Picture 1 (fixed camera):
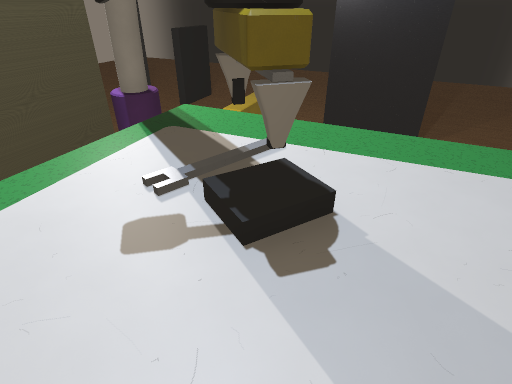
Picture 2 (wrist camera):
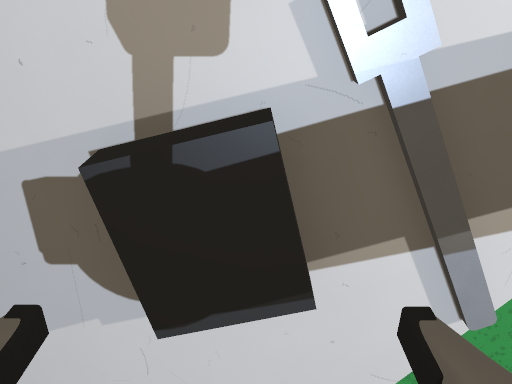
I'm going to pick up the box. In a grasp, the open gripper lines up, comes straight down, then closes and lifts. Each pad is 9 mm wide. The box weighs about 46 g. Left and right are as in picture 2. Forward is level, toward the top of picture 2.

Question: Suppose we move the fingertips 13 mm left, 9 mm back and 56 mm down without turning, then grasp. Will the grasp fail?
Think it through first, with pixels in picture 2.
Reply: Open fingertips: [83, 246] and [325, 247]
Their height above the table: 26 mm
Way in: clear.
Between the pads: nothing. They close 2 mm short of it.
Answer: Yes

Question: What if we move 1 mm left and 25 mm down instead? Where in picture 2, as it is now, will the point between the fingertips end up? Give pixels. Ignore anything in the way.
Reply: [226, 271]

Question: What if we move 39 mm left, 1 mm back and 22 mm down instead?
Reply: [117, 279]
